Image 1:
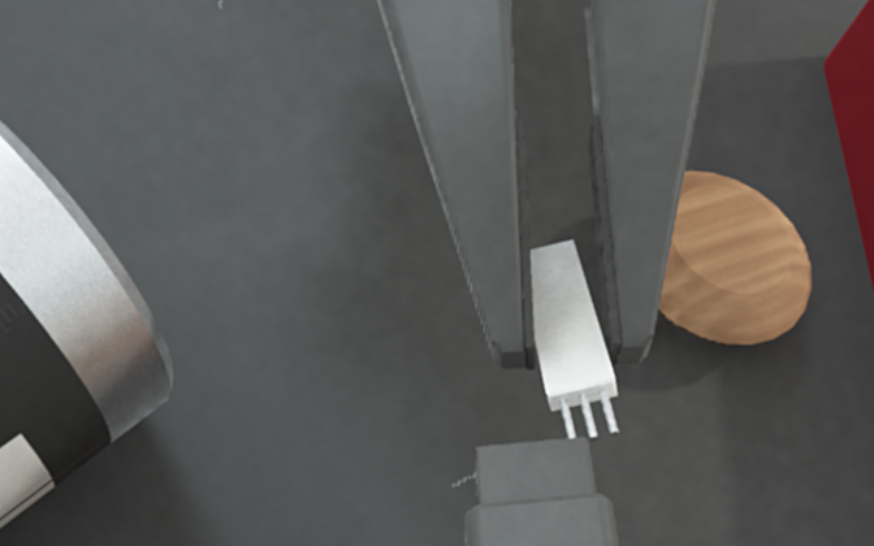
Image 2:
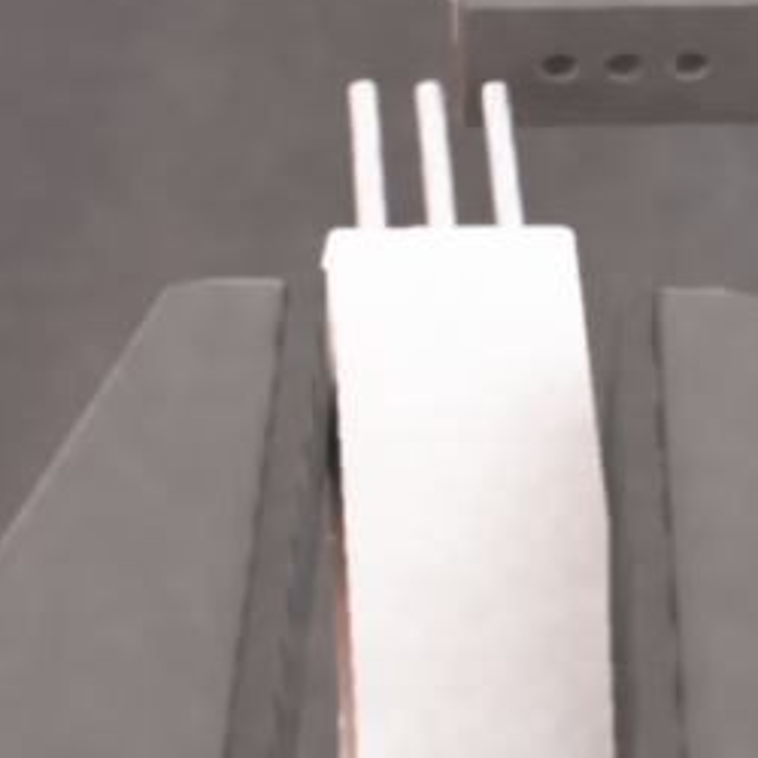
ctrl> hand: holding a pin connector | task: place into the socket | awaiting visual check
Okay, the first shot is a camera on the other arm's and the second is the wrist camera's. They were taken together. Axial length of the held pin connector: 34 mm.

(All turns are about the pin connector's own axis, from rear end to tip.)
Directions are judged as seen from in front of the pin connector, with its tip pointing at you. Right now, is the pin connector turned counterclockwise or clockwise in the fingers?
Counterclockwise
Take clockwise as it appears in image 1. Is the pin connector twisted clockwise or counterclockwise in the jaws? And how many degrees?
8.8° counterclockwise
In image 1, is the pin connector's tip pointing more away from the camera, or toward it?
Toward
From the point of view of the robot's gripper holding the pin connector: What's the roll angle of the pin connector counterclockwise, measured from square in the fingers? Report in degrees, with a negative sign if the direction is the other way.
-8.8
